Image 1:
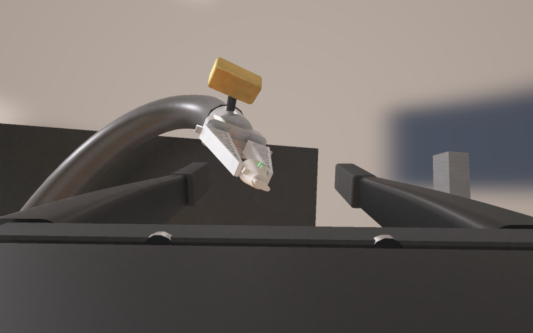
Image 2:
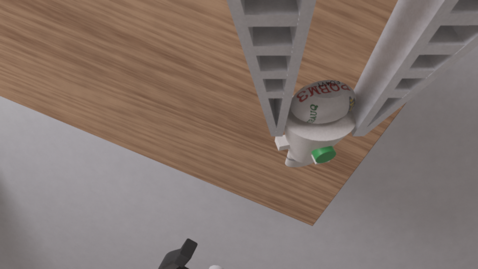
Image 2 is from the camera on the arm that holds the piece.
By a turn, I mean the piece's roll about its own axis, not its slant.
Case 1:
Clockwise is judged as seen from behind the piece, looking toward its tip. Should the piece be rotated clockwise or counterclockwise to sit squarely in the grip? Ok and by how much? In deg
Clockwise, 14°
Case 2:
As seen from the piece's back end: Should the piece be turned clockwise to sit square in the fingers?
Yes
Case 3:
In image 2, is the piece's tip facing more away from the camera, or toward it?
Away
